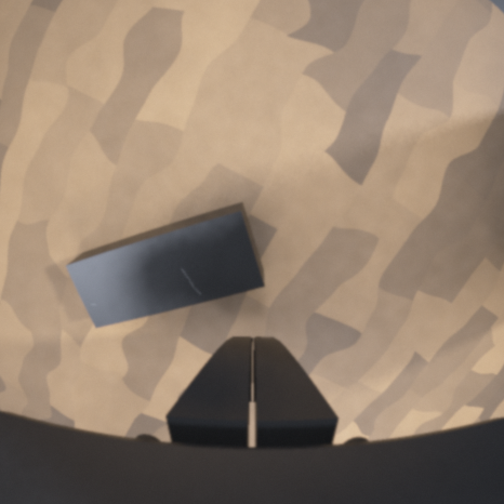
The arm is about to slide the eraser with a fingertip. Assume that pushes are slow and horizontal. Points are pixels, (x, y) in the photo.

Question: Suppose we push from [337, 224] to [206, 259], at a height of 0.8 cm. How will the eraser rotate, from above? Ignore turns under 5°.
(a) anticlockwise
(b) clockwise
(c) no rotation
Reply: c
